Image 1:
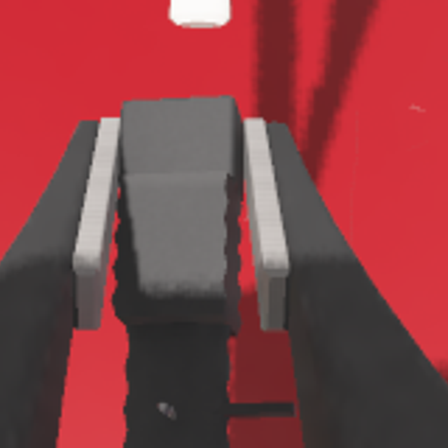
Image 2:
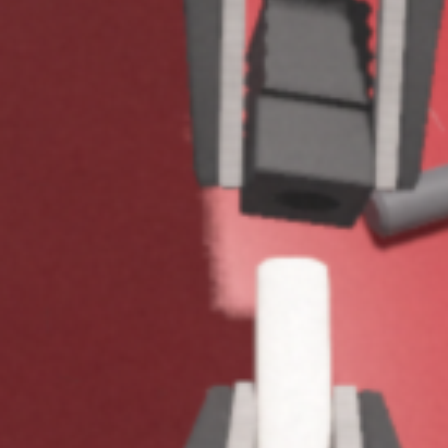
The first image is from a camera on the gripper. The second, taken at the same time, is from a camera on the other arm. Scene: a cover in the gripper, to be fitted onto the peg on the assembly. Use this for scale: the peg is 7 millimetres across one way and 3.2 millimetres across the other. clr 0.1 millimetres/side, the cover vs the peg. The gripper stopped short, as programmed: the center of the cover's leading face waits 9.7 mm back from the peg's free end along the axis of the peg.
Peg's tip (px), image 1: (200, 24)
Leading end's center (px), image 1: (184, 112)
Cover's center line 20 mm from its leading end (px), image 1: (179, 281)
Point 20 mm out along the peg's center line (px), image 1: (198, 187)
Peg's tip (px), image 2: (292, 262)
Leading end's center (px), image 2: (306, 201)
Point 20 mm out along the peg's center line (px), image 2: (290, 104)
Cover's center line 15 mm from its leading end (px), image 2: (306, 90)
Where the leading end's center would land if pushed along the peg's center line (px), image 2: (307, 279)
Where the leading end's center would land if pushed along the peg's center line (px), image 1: (185, 37)

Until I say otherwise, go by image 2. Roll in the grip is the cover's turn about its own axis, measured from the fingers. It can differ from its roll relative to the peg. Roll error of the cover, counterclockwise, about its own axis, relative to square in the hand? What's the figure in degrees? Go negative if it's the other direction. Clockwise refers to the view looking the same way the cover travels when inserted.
11

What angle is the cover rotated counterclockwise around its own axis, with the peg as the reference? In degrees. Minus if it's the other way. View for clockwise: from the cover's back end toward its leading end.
11

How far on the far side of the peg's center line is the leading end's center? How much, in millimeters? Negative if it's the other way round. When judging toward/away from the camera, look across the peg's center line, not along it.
3

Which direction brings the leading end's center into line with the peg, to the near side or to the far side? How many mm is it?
3 mm to the near side
